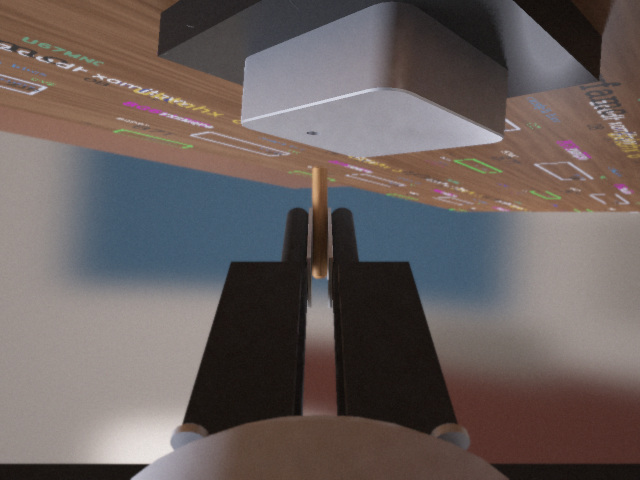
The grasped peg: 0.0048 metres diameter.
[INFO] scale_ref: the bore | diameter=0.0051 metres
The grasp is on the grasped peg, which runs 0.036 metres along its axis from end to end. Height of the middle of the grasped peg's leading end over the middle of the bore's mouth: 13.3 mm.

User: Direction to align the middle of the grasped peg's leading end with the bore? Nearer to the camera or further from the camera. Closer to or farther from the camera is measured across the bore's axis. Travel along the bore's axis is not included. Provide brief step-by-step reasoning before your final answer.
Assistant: Tip at (319, 166), bore at (313, 133)
Gap along the axis ≈ 13.3 mm
Pushed straight in, it lands at (322, 125)
Its miss has a component of 9.0 px nearer to the camera
Scale that way ≈ 0.73 px/mm
Offset = 9.0 / 0.73 = 12.3 mm
Answer: further
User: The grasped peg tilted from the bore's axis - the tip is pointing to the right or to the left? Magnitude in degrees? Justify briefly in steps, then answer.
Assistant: Tip at (319, 166)
30 mm back along its center line: (319, 259)
If it were straight, that would be at (313, 259)
The difference has a component of 6.6 px to the right
At about 3.11 px/mm, that's 6.6 / 3.11 = 2.1 mm
Its tail end leans asin(2.1 / 30) = 4° that way, so its tip points to the left
Answer: 4 deg left
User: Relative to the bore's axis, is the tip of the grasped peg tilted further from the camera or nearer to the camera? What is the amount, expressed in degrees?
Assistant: 1 deg nearer
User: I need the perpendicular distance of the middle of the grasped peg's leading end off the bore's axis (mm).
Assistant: 12.6
